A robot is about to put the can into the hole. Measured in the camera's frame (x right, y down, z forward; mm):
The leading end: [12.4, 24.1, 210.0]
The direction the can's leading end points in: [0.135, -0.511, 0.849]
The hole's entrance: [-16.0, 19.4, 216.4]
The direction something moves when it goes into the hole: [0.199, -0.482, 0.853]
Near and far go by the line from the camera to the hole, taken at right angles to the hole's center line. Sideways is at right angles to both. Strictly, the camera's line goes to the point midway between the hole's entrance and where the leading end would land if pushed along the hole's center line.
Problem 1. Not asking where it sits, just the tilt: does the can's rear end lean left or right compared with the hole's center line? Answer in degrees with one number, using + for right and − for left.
4.0

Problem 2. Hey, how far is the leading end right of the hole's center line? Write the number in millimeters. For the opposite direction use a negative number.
28

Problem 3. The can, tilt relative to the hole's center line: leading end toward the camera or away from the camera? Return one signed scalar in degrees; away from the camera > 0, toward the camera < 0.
-0.4
